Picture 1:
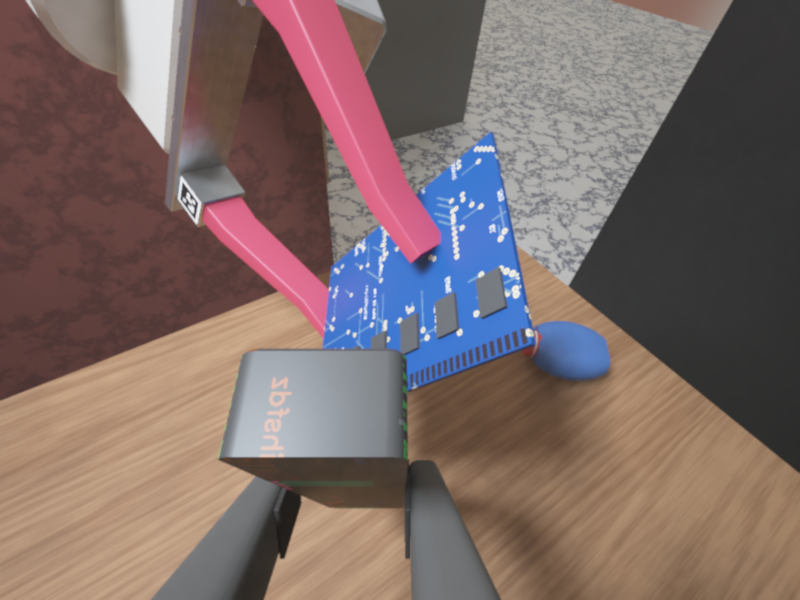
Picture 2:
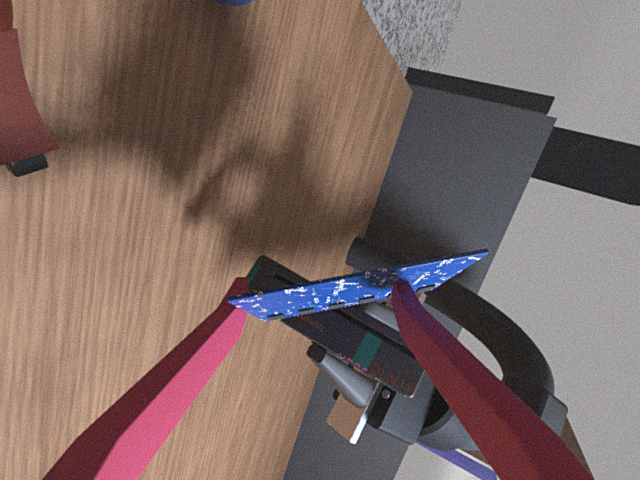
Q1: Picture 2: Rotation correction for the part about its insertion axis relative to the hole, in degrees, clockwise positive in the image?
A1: +40.5

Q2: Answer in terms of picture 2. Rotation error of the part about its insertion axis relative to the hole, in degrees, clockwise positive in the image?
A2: -40.5

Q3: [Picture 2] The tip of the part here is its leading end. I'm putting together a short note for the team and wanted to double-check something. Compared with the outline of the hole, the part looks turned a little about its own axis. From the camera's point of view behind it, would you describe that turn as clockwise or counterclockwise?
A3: Counterclockwise

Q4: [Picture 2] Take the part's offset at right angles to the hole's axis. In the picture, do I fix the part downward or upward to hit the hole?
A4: Fix it downward in the picture.

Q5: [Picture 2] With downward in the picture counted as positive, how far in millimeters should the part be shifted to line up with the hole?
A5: +4 mm

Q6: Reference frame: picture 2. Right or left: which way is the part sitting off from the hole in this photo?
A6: right

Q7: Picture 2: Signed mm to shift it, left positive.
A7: 2 mm

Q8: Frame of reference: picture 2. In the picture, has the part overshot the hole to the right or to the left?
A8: It has overshot to the right.

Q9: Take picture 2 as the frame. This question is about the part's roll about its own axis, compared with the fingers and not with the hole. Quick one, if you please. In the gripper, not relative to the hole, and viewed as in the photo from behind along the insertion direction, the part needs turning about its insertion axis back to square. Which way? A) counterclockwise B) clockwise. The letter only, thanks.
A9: B
